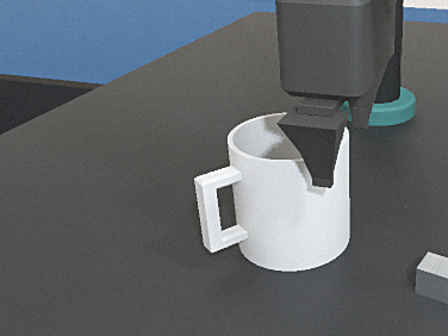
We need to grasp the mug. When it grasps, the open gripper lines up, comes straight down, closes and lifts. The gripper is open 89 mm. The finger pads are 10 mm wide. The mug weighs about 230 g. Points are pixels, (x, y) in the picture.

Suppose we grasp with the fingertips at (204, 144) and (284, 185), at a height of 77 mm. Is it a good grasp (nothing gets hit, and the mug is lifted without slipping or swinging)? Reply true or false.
false
